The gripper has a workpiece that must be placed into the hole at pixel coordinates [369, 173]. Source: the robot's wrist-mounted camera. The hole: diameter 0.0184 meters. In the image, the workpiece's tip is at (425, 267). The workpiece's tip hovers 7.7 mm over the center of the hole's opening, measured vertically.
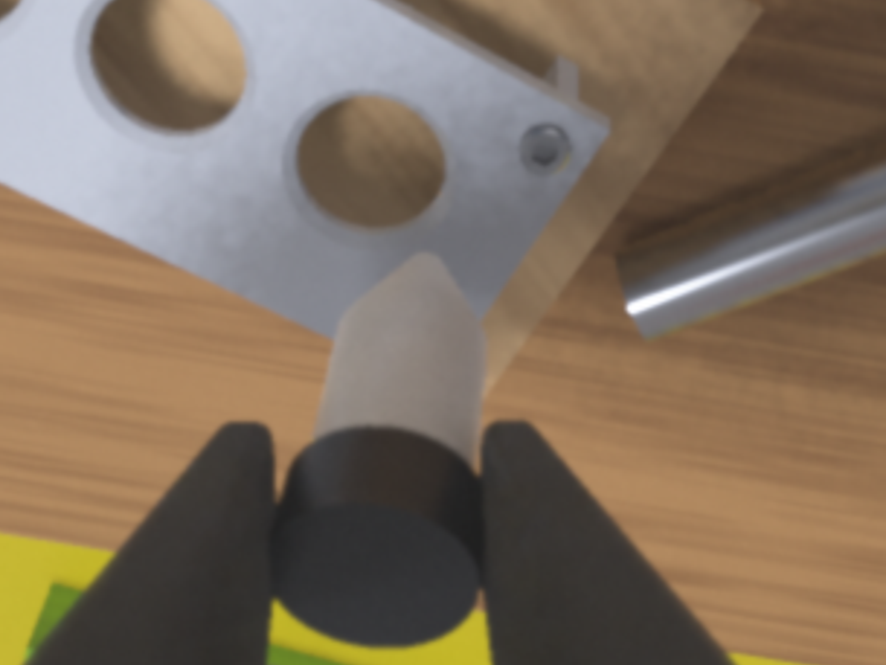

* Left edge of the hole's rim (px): (293, 158)
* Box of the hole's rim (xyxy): [293, 101, 444, 240]
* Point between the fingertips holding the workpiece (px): (377, 494)
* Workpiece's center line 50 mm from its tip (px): (372, 576)
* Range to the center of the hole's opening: 17.1 cm
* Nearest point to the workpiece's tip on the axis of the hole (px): (362, 205)
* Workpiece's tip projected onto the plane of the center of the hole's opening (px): (430, 234)
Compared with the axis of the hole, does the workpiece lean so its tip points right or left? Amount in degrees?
Right, 1 deg
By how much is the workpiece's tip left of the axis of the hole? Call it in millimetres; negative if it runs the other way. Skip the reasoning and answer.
-8.7
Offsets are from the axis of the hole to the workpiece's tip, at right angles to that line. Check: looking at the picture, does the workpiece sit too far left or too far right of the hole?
Too far right
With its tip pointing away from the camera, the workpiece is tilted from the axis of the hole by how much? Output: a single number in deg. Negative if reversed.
-4
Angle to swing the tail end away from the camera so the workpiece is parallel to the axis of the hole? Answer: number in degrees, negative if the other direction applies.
-4
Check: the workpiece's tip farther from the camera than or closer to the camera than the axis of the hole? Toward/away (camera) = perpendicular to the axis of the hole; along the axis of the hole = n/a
Farther
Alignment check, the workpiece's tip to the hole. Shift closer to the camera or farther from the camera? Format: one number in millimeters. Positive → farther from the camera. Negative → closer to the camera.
-6.6
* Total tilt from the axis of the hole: 4 deg
